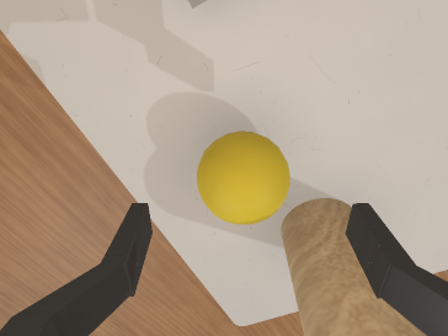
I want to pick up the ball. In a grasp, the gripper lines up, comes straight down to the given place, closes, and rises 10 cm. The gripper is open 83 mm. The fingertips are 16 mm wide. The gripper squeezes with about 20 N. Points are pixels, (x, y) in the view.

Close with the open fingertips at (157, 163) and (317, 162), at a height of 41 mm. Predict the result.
It slips out of the fingers as they lift.
